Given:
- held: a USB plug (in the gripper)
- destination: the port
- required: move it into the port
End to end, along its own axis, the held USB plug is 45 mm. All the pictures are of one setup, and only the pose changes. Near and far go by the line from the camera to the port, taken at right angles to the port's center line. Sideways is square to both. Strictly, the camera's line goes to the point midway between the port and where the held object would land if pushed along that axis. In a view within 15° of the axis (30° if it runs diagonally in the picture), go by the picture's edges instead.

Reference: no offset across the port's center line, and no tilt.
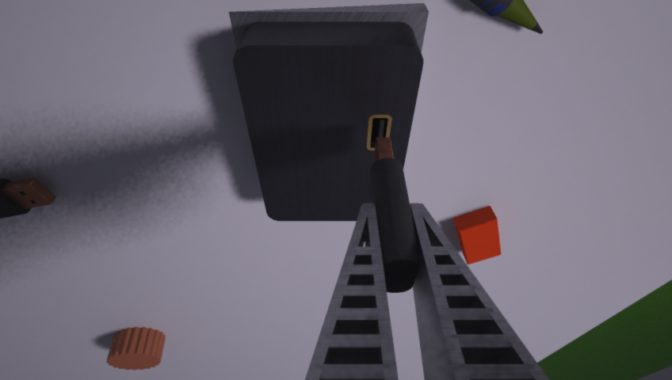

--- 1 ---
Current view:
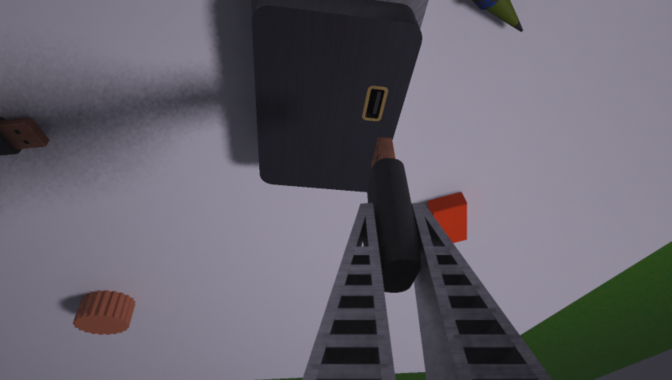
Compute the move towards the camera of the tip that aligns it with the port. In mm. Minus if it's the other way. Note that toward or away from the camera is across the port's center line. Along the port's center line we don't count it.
0.0
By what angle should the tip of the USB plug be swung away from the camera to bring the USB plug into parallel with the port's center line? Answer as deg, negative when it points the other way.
0
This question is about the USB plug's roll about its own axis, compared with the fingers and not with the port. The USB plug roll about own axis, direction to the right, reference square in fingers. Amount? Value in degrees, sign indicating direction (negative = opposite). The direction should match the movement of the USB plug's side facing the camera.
7
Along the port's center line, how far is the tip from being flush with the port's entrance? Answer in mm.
27.5 mm

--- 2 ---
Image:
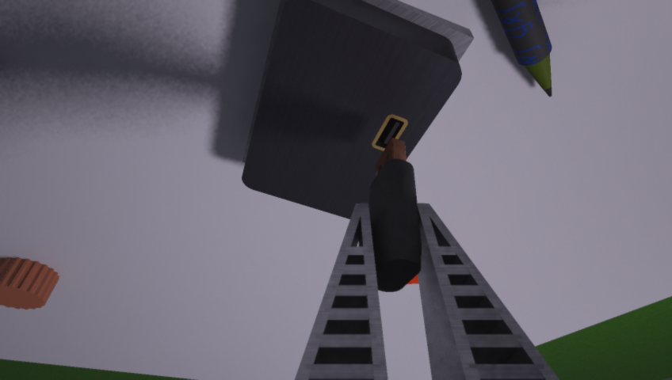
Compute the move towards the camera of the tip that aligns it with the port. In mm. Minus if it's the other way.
0.0
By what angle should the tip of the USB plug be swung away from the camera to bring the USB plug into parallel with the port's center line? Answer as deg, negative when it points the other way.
0
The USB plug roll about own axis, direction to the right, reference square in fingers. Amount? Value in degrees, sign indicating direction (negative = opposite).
20
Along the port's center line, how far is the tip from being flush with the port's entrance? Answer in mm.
10.1 mm

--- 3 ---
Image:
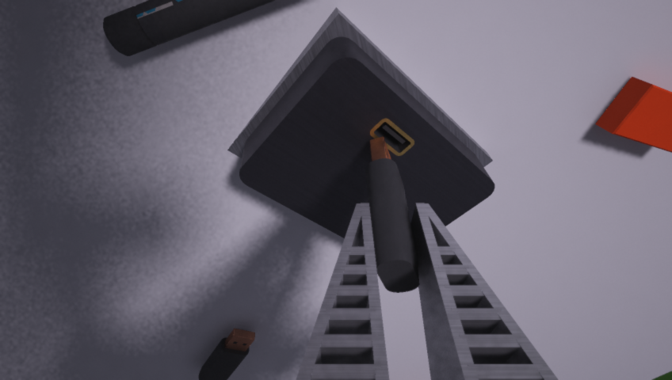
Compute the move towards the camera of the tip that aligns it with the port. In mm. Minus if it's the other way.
3.1
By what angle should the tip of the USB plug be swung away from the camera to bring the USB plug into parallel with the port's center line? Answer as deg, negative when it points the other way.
4
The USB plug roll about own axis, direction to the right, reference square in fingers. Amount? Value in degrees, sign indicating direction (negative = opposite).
-20
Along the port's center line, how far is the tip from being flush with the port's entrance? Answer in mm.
0.7 mm
